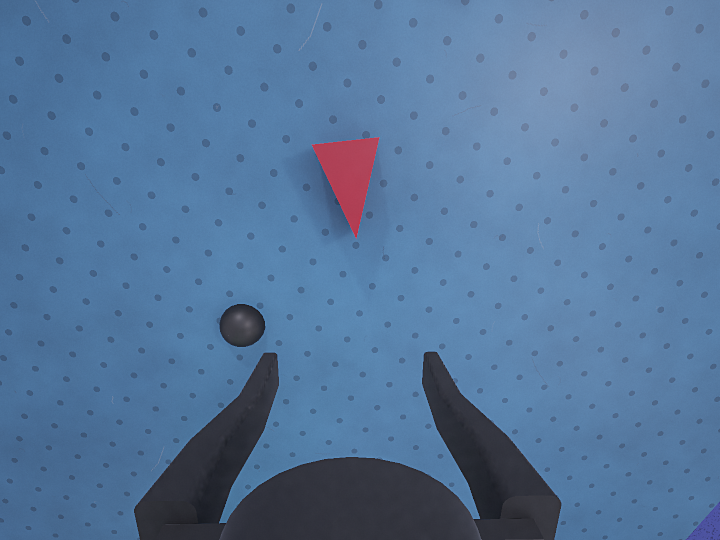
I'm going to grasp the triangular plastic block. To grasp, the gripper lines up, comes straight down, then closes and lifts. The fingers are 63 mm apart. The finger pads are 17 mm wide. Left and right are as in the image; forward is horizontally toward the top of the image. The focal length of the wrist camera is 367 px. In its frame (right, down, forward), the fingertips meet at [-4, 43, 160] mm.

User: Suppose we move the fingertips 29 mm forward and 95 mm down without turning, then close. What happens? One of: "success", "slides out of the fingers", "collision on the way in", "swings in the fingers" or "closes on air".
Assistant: closes on air

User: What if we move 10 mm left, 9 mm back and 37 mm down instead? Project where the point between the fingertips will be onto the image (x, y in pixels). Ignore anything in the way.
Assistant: [332, 347]

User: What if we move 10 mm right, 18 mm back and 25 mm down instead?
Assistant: [371, 373]
